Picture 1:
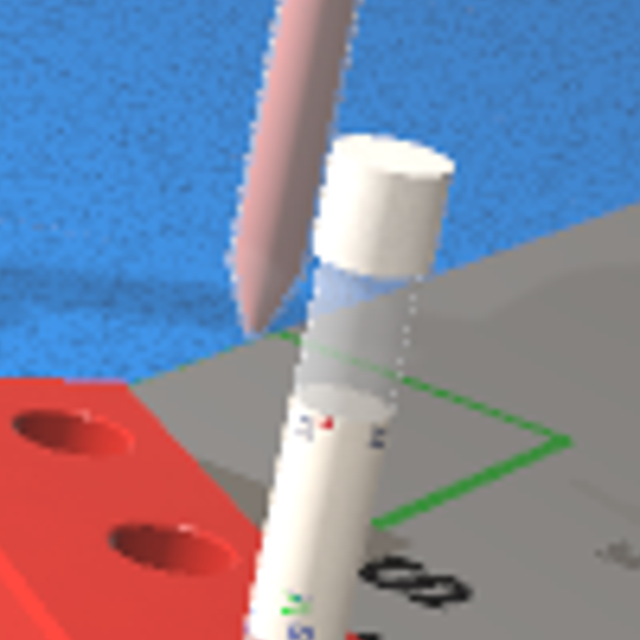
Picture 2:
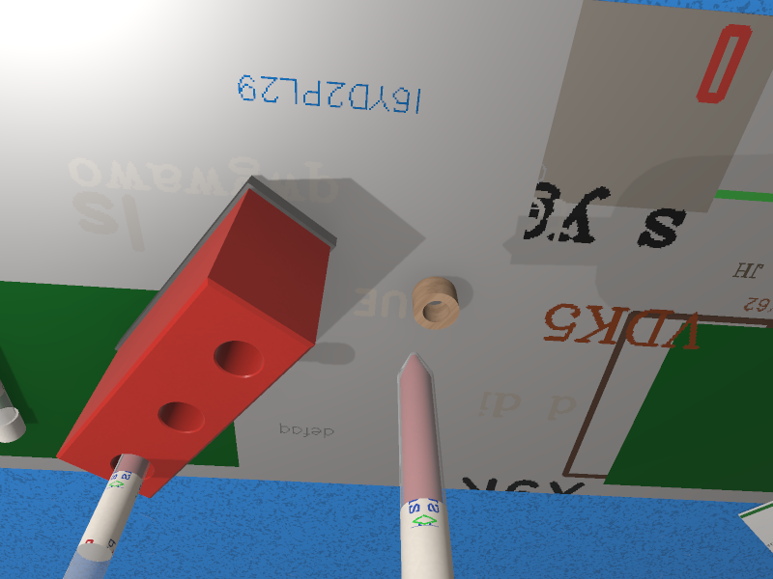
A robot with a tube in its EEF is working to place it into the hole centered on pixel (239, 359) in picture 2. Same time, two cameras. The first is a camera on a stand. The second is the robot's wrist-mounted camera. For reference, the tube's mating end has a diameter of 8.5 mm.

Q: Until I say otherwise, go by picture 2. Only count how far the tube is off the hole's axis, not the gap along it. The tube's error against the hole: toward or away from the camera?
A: Toward
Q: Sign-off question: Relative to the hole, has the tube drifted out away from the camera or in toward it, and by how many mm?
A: In toward the camera, 8.3 mm
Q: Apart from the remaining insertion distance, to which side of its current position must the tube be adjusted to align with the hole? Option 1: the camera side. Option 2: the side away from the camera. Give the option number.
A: 2
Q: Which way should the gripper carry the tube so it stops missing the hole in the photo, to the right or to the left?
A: It should carry it to the left.
